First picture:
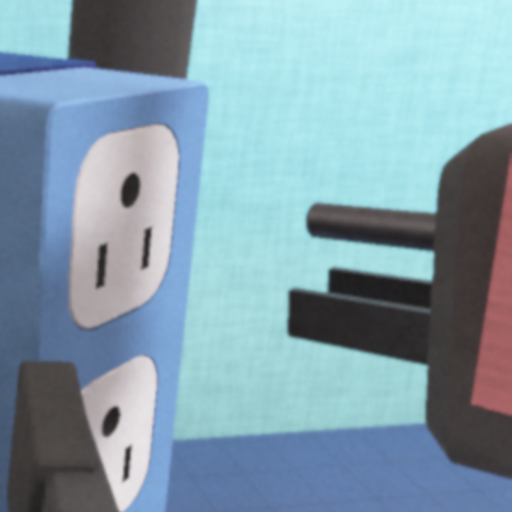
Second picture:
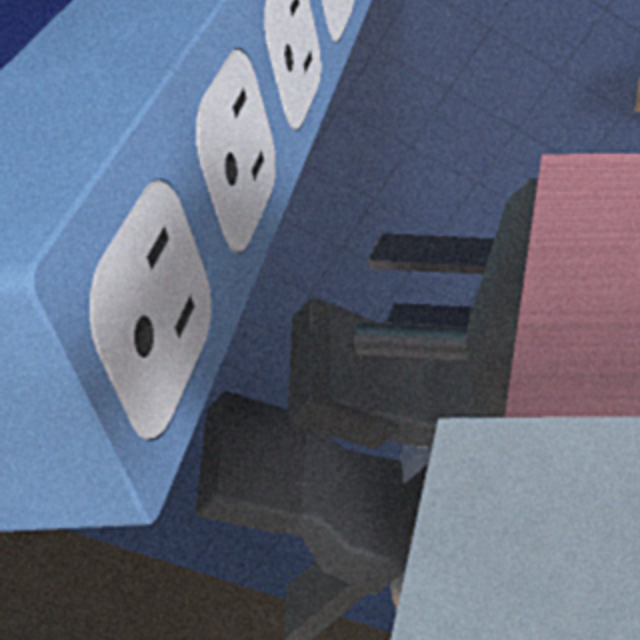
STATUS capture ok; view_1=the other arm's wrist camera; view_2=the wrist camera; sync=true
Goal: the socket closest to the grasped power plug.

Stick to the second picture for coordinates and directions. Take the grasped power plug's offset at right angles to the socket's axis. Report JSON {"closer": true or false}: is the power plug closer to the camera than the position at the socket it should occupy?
{"closer": true}

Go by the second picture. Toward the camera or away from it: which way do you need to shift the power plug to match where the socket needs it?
Away

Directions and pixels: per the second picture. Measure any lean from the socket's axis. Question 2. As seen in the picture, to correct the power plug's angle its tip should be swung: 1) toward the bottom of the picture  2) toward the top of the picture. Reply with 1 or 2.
1

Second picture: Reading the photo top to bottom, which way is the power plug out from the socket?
Toward the bottom

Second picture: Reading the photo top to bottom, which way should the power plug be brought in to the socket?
Toward the top

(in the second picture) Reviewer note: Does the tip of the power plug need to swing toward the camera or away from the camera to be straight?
The tip needs to swing 5° toward the camera.

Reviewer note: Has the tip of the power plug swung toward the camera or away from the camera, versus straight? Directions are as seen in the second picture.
The tip has swung 5° away from the camera.
